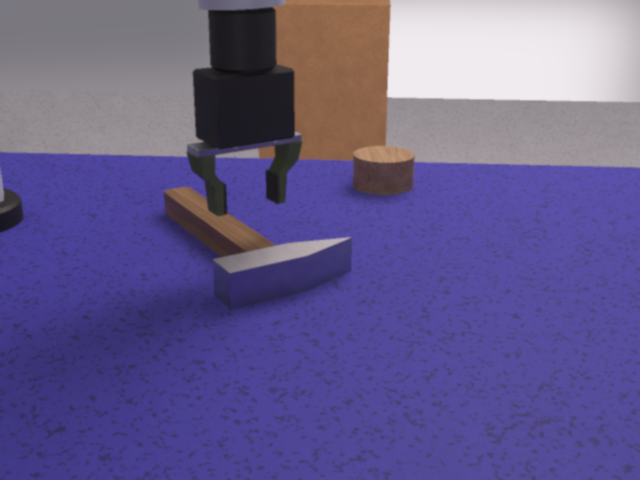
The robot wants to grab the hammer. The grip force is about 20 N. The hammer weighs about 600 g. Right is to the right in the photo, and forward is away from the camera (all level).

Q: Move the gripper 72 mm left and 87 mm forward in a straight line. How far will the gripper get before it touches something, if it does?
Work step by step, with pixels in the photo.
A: Path of the gripper's tip: [247, 206] to [171, 173]
Height above the table: 49 mm to 49 mm
Nothing is in the way.
Answer: All the way
